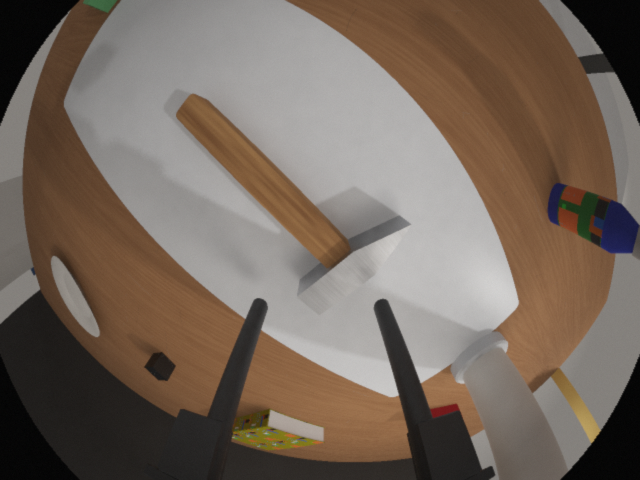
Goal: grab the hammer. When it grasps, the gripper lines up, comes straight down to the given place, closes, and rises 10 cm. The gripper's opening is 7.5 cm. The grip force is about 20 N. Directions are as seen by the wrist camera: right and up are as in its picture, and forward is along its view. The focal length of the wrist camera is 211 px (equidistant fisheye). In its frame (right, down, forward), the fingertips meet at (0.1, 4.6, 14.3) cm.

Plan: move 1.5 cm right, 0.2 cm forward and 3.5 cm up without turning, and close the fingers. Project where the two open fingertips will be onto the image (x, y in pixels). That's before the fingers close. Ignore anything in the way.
(288, 255) and (393, 255)

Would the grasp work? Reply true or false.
true
